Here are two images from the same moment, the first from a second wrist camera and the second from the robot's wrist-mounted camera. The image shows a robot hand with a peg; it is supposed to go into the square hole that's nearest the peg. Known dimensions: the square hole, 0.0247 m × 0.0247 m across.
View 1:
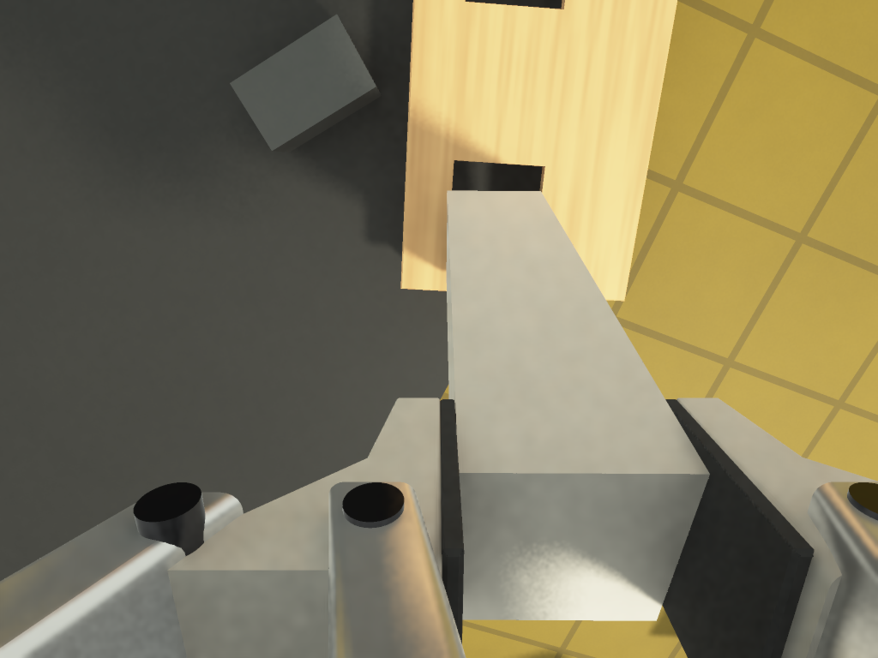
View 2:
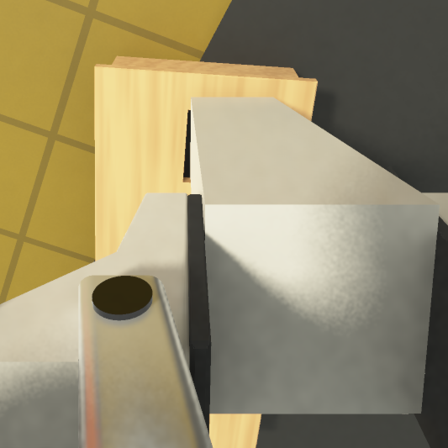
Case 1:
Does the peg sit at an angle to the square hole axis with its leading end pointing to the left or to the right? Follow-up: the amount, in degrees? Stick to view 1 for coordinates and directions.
2° right
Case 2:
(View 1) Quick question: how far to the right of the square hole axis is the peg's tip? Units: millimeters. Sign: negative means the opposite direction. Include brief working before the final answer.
Leading end at (491, 235), square hole at (495, 210)
Gap along the axis ≈ 5.1 mm
Pushed straight in, it lands at (489, 233)
Its miss has a component of 5.3 px to the left
Scale that way ≈ 3.6 px/mm
Offset = 5.3 / 3.6 = 1.5 mm
Final answer: -1.5
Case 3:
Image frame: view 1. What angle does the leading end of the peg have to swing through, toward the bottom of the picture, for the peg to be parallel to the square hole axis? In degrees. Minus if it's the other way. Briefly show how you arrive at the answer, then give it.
Leading end at (491, 235)
50 mm back along its center line: (513, 328)
If it were straight, that would be at (525, 271)
The difference has a component of 57.9 px toward the bottom of the picture
At about 5.29 px/mm, that's 57.9 / 5.29 = 10.9 mm
Its rear end leans asin(10.9 / 50) = 13° that way, so its leading end points toward the top of the picture
Final answer: 13
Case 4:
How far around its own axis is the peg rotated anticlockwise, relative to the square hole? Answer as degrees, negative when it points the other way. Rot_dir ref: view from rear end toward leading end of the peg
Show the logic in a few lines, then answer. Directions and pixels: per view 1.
Across its leading end, its midline runs from (446, 235) to (536, 235)
Matched to the square hole, that would run from (446, 232) to (535, 238)
So it's rolled about 4° anticlockwise
Final answer: 4
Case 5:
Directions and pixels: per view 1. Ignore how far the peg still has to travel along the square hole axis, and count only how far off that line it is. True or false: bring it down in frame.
False
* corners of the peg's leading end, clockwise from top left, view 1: (447, 190), (540, 191), (532, 276), (446, 276)
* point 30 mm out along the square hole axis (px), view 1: (512, 221)
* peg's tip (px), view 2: (231, 137)
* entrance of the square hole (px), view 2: (224, 149)
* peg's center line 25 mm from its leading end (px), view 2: (240, 156)
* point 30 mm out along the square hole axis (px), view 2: (230, 199)
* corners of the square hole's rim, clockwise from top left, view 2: (187, 109), (269, 115), (260, 187), (182, 182)
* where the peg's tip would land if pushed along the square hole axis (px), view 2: (230, 131)
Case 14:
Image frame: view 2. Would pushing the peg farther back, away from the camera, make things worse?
No
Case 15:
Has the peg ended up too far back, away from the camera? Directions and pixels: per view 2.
No
